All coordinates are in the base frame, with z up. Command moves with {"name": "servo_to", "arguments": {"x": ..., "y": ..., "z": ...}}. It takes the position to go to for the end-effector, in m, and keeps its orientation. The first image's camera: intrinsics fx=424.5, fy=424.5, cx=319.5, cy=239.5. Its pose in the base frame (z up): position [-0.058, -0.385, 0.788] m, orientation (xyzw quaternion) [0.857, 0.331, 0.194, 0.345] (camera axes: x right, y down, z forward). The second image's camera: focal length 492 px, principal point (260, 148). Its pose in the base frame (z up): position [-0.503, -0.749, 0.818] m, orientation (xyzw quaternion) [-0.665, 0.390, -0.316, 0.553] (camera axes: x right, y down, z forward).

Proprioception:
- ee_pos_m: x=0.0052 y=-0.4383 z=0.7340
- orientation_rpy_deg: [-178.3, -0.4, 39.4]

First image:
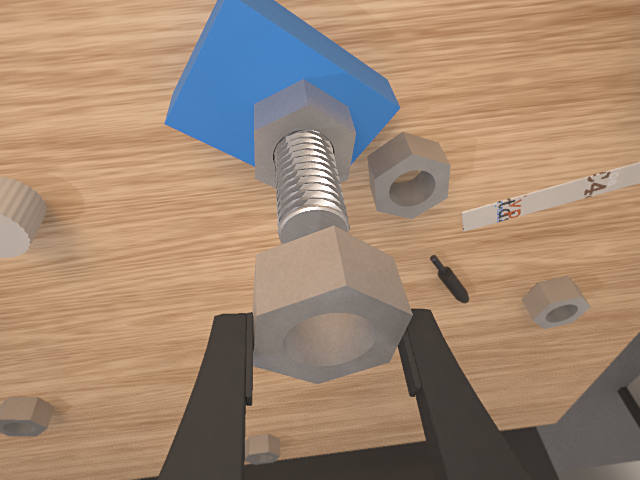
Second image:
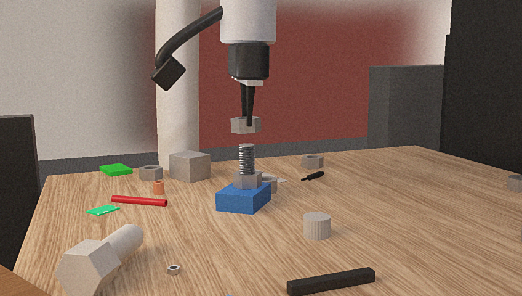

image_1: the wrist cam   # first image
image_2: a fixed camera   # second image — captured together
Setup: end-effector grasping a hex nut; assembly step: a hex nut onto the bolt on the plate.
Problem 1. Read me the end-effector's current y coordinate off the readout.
-0.4383

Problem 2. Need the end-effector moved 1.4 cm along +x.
{"name": "servo_to", "arguments": {"x": 0.0192, "y": -0.4383, "z": 0.7340}}
